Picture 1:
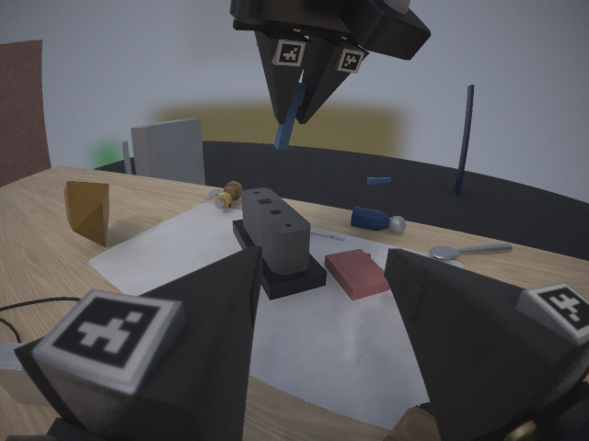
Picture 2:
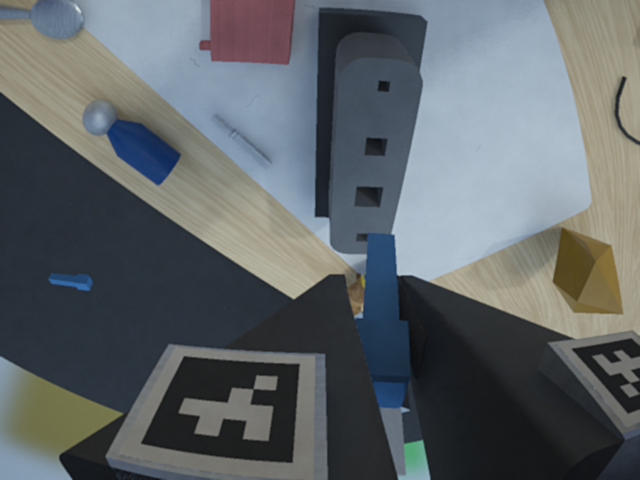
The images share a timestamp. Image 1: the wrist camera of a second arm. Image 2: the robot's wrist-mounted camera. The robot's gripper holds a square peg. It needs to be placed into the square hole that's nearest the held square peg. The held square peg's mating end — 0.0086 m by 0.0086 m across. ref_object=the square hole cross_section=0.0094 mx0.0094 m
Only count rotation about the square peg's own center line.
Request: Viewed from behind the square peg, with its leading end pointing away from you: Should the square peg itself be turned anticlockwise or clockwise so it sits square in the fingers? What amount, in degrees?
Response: 2.1 degrees clockwise
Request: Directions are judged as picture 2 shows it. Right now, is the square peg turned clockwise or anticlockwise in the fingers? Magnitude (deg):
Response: 2.1 degrees anticlockwise
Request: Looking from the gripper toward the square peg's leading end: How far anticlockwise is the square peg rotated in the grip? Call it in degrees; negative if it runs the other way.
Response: 2.1
